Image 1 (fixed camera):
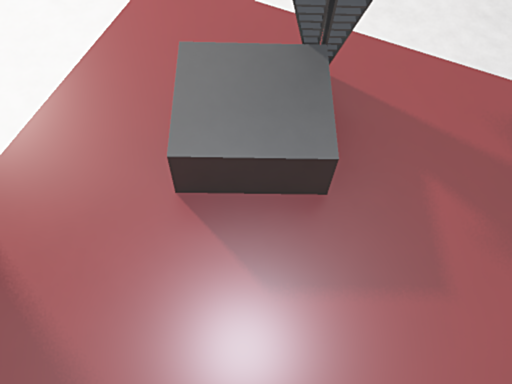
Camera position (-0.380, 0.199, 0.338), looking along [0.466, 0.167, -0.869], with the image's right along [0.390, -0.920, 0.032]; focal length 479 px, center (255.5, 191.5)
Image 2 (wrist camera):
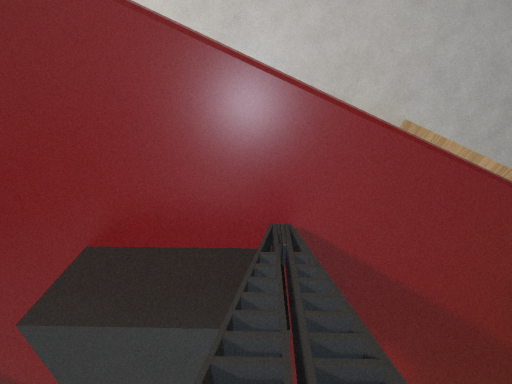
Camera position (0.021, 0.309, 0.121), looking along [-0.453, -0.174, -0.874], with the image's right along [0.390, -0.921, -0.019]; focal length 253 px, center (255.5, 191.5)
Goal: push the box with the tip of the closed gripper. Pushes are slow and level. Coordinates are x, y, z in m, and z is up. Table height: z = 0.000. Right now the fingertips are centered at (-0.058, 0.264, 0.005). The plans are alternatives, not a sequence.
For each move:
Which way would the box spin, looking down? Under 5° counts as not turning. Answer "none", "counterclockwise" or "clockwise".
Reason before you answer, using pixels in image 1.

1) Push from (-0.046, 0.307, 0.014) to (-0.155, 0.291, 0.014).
Center of mass: (252, 117)
Path: (277, 41) to (247, 131)
Looking along the push, its line passes 0.002 m right of the center of mass.
That leaves almost no lever to turn it.
Answer: none

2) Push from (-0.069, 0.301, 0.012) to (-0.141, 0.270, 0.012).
Center of mass: (252, 117)
Path: (274, 60) to (276, 127)
Looking along the push, its line passes 0.021 m left of the center of mass.
Pushing on the left turns it clockwise.
Answer: clockwise

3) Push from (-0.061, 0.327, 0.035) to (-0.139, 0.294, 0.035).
Center of mass: (252, 117)
Path: (252, 27) to (252, 99)
The line of the push goes through the center of mass.
That leaves almost no lever to turn it.
Answer: none
